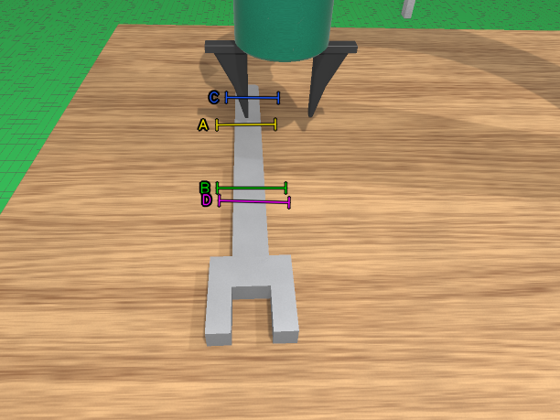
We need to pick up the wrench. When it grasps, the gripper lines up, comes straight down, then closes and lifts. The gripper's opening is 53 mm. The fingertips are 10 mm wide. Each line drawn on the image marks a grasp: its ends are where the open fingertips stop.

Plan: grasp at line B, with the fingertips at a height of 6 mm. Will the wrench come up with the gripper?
Yes
